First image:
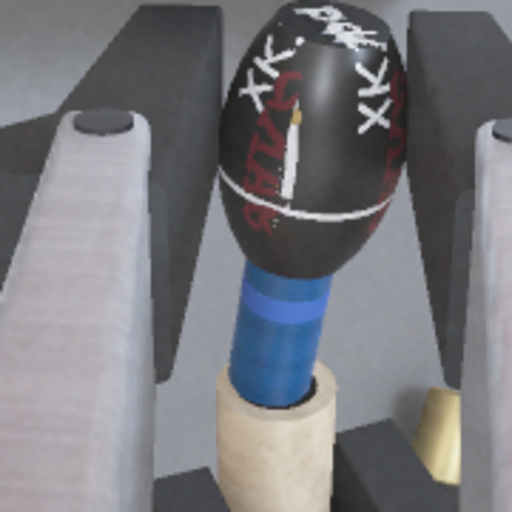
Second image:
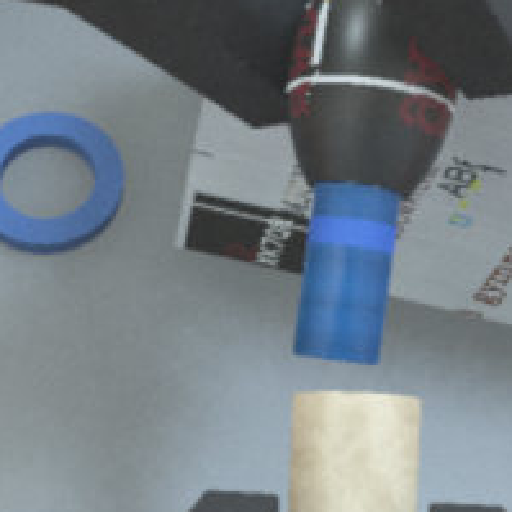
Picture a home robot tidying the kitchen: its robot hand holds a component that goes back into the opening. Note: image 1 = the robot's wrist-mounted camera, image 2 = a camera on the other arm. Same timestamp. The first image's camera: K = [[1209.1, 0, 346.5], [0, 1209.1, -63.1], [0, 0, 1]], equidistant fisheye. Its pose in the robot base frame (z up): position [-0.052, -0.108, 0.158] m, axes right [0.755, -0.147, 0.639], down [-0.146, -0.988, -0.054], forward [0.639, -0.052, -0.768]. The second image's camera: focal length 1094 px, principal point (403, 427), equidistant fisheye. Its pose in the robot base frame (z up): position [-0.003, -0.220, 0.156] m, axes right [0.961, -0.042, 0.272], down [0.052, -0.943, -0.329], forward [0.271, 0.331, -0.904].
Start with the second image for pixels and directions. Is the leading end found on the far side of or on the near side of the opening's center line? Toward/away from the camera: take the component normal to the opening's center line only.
near side

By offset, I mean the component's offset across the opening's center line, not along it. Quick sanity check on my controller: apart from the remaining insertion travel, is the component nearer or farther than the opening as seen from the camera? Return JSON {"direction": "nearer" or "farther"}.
{"direction": "nearer"}

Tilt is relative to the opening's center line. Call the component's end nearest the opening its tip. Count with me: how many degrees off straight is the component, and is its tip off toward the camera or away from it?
6.1 degrees, away from the camera.

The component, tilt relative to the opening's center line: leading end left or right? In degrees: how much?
4.9 degrees left

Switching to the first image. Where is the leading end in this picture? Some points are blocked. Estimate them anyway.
(268, 379)

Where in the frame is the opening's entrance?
(276, 384)

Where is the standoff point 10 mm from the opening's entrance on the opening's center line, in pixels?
(277, 322)

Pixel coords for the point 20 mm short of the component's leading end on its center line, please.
(292, 251)

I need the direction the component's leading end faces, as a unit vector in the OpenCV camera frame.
[-0.17, 0.93, 0.32]

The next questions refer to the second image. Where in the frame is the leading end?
(335, 360)

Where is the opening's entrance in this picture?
(357, 397)

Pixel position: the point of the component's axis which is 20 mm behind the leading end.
(357, 195)

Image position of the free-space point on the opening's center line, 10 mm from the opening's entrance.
(360, 316)

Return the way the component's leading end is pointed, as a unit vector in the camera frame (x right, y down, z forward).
[-0.13, 0.99, 0.05]

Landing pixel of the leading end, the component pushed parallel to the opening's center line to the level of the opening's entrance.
(333, 394)

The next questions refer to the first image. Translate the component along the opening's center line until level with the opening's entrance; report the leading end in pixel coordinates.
(268, 404)

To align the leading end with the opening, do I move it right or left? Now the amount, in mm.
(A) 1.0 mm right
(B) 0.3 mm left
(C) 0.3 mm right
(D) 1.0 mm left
A
